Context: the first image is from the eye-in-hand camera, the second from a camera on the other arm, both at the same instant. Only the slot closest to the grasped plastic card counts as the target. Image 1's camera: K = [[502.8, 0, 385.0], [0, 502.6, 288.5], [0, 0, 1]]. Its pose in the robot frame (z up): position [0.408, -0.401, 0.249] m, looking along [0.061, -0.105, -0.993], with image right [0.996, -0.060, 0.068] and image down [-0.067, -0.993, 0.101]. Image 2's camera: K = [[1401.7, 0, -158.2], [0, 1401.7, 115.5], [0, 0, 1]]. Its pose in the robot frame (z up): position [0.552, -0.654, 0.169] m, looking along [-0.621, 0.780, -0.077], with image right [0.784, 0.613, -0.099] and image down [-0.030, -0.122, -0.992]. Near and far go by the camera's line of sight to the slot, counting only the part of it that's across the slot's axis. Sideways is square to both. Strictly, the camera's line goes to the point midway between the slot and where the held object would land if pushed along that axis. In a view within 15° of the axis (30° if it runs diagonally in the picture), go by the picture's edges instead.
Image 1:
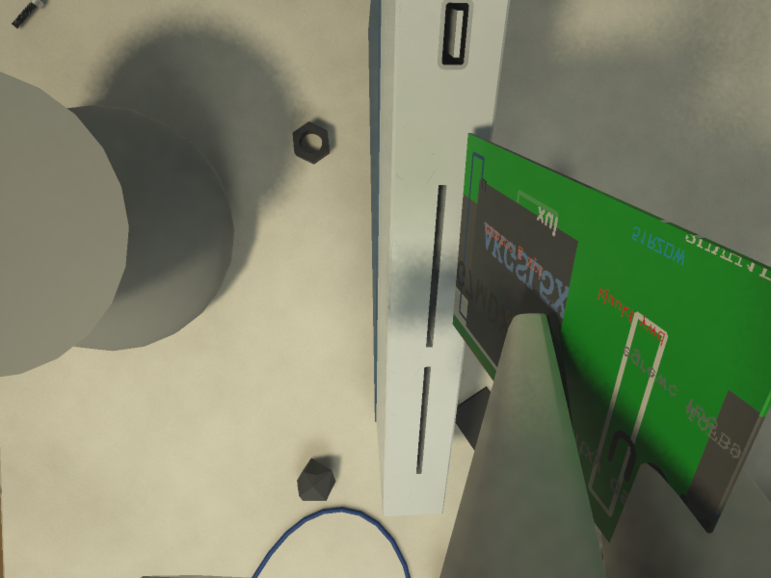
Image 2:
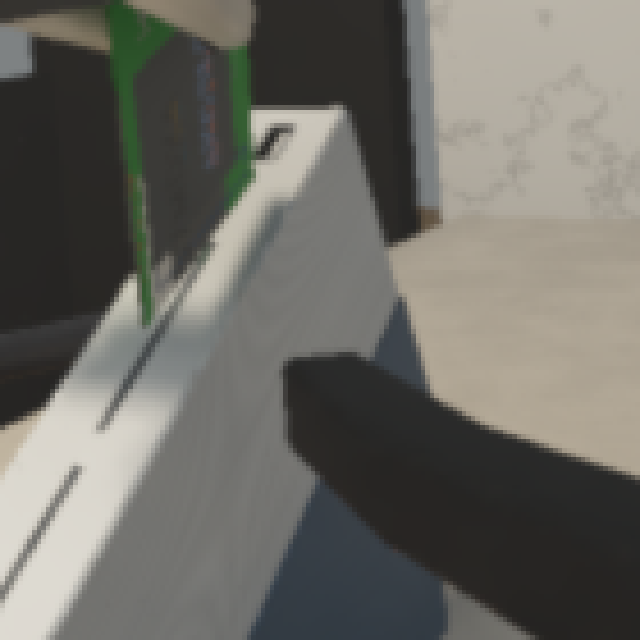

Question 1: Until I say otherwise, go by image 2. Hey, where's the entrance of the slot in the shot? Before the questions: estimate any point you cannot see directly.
(159, 331)
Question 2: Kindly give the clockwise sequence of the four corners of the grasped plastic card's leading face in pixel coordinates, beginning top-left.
(248, 182), (252, 182), (148, 325), (144, 324)
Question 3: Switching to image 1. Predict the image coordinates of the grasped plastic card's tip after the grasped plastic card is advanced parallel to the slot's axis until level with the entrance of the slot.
(455, 224)
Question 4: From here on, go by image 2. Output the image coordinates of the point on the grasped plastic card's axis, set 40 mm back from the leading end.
(186, 66)
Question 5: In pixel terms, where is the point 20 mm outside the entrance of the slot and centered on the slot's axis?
(128, 248)
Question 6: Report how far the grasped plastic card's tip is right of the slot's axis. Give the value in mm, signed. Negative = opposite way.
13
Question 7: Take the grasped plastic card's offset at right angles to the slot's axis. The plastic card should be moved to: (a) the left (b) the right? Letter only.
a
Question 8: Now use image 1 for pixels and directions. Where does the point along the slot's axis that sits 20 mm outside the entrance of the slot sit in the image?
(446, 313)
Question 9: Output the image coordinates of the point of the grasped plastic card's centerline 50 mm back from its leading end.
(564, 334)
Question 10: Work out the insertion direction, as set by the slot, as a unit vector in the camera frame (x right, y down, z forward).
[-0.07, -0.54, 0.84]
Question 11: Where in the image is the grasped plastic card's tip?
(460, 237)
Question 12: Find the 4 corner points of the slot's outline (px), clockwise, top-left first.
(438, 185), (446, 185), (432, 346), (425, 347)
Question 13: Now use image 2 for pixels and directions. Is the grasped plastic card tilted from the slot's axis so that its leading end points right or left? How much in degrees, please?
Left, 11°
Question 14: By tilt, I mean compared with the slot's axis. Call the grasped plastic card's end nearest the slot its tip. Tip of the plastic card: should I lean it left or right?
Right.
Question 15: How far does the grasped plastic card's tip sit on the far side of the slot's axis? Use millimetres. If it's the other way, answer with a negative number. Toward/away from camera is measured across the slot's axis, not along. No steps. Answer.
11
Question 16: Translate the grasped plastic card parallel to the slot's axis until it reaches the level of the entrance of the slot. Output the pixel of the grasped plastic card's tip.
(212, 279)
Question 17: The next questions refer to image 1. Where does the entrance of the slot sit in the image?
(435, 274)
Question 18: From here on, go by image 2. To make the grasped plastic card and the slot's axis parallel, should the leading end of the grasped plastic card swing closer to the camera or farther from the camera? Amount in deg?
Closer, 2°
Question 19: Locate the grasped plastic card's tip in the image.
(202, 249)
